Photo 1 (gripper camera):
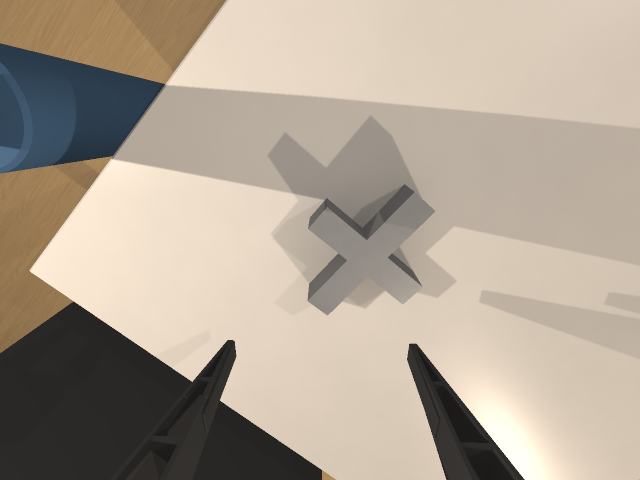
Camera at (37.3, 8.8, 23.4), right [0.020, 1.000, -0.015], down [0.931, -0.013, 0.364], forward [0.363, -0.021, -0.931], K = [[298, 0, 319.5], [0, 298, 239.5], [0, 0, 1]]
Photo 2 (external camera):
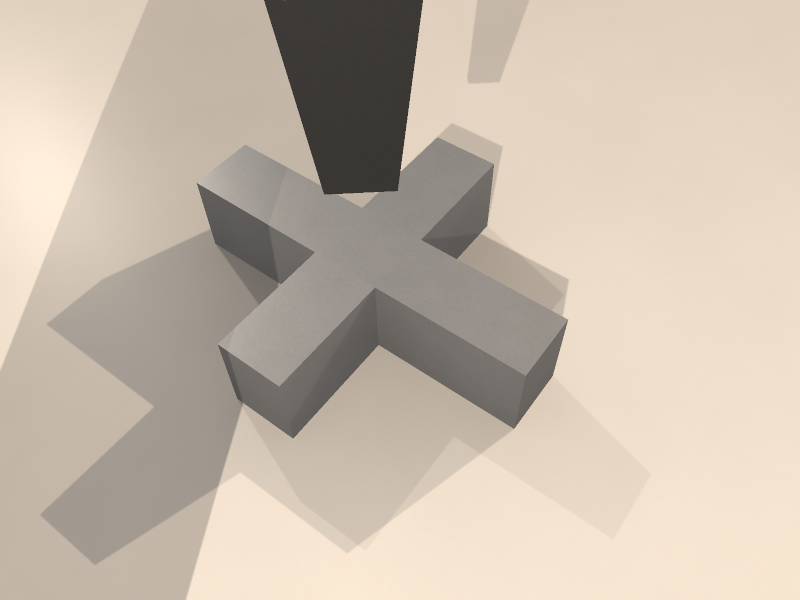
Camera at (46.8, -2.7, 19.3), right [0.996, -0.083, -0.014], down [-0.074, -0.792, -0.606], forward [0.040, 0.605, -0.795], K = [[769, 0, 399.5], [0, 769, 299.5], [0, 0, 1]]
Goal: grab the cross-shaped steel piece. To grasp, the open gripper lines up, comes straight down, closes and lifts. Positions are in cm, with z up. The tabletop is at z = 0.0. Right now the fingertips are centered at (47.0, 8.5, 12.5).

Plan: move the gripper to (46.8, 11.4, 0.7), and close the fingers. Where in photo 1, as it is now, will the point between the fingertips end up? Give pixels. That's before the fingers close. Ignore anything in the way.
(358, 247)

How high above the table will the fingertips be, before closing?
0.7 cm

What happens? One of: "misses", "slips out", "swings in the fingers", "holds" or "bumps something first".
holds
